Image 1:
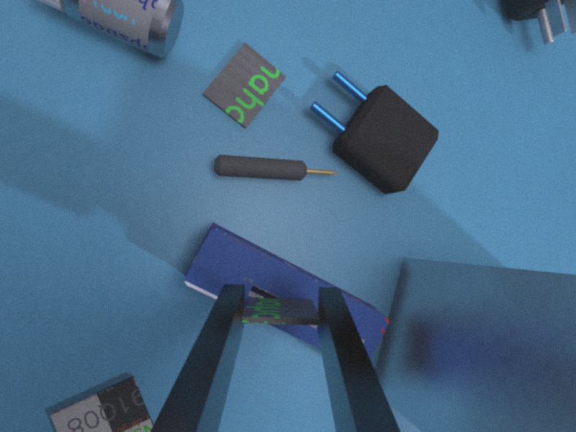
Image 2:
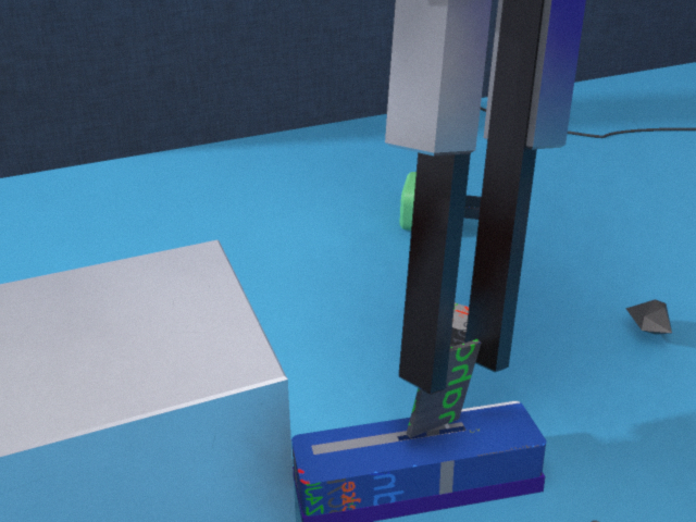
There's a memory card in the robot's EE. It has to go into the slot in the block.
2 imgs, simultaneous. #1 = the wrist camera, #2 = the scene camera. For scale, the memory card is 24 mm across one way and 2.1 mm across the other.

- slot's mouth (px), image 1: (278, 300)
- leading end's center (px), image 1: (281, 300)
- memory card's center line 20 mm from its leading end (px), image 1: (281, 312)
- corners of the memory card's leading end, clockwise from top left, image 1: (250, 297), (312, 299), (311, 304), (250, 302)
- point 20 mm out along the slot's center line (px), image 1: (288, 316)
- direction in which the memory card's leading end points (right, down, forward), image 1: [0.00, 0.03, 1.00]
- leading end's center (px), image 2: (433, 427)
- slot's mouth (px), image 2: (431, 433)
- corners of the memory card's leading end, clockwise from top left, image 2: (405, 434), (454, 416), (459, 419), (410, 438)
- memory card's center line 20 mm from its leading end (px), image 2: (446, 378)
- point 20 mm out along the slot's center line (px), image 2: (433, 386)
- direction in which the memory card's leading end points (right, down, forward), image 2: [-0.18, 0.90, 0.41]
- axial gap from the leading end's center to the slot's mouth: 3.8 mm
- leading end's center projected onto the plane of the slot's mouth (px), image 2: (432, 435)
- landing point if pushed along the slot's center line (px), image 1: (279, 298)
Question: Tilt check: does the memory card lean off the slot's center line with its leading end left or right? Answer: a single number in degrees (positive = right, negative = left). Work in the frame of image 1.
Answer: +10.9
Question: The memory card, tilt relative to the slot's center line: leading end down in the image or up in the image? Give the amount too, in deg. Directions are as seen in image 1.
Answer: 4.6° down
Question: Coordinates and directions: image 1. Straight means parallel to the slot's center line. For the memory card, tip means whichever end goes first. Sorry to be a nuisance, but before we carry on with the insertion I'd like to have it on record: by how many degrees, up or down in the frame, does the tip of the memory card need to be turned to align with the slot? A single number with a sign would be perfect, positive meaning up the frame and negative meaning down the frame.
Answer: +4.6°
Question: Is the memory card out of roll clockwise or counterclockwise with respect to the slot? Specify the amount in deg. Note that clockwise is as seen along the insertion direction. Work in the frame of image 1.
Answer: 26.4° counterclockwise
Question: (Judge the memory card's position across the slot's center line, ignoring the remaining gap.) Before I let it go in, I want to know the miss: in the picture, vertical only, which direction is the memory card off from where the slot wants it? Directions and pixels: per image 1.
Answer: Up
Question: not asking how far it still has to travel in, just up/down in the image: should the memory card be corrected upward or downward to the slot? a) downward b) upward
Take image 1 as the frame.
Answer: a
